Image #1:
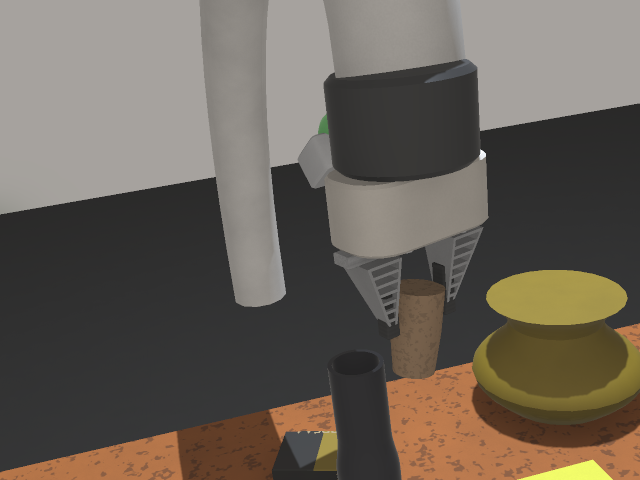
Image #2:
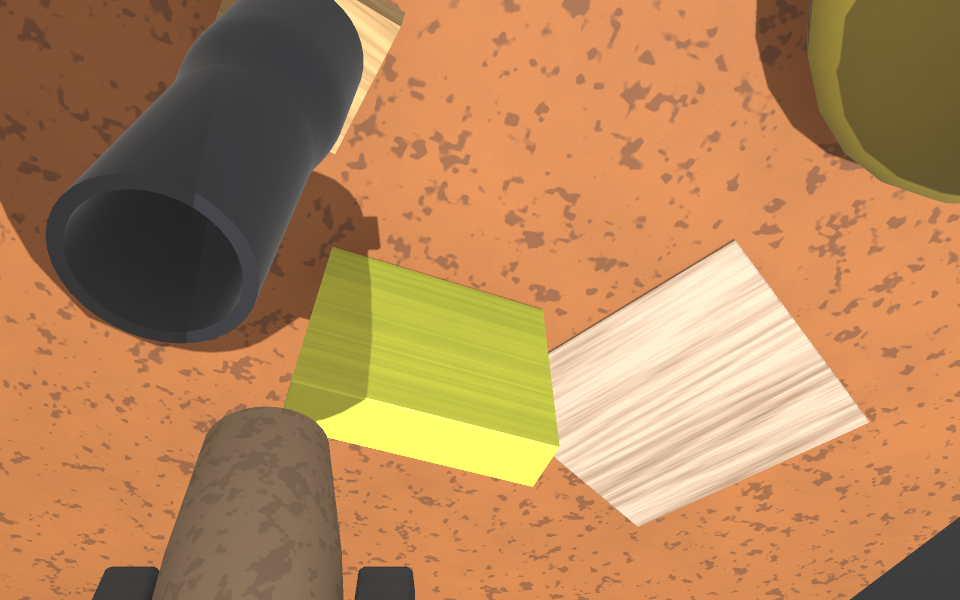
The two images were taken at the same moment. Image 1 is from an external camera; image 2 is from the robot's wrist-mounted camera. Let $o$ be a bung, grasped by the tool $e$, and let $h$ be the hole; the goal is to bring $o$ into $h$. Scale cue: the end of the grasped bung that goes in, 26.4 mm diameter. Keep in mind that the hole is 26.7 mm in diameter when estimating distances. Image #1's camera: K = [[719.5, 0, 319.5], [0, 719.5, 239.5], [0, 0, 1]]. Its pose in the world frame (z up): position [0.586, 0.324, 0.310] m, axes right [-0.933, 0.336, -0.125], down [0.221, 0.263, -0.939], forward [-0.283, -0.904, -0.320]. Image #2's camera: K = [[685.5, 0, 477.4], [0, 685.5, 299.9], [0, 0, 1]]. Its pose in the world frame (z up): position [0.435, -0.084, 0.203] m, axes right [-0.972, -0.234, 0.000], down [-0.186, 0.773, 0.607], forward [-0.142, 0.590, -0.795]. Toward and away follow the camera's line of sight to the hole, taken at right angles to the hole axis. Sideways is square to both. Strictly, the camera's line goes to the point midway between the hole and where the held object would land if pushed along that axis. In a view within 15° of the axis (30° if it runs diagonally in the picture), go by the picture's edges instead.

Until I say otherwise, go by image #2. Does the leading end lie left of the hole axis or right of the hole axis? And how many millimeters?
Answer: Right, 28.2 mm
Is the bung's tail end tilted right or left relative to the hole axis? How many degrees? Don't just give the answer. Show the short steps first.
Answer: Leading end at [267, 449]
20 mm back along its center line: [256, 546]
If it were straight, that would be at [236, 548]
The difference has a component of 17.8 px right
At about 6.41 px/mm, that's 17.8 / 6.41 = 2.8 mm
Its tail end leans asin(2.8 / 20) = 8° that way, so its leading end points left
Answer: Right, 8 deg
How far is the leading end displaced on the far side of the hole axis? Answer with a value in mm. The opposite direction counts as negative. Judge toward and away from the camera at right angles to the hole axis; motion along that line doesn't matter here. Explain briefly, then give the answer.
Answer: Image #2: leading end at [267, 449], hole at [155, 266]
Image #1: leading end at [413, 370], hole at [355, 362]
Let g be the gap along the axis, d the offset away from image #2's camera, and s the offset to the right in image #2
s ≈ 28.2 mm
In image #2 it looks 18.8 mm out along the axis: 0.67 g + 0.73 d - 0.13 s = 18.8
In image #1 it looks -7.2 mm out along the axis: 0.88 g - 0.48 d + 0.03 s = -7.2
Solving: g = 5.1 mm, d = 26.1 mm
Answer: 26.1
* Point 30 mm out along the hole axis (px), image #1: [349, 314]
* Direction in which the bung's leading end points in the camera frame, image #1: [-0.01, 0.97, 0.24]
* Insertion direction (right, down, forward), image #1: [0.13, 0.94, 0.32]
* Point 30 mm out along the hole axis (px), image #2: [61, 408]
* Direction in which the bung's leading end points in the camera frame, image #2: [-0.16, -0.60, 0.78]
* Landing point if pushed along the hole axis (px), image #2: [274, 427]
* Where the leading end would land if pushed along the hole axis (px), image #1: [414, 378]
